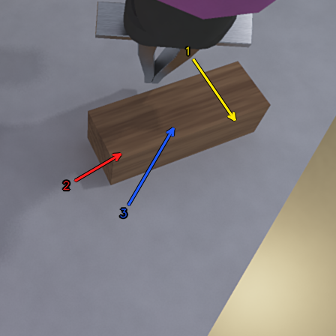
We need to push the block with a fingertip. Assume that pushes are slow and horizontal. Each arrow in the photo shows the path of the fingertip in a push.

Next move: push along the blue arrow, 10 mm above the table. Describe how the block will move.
It slides, and turns clockwise by about 20° (seen from above).
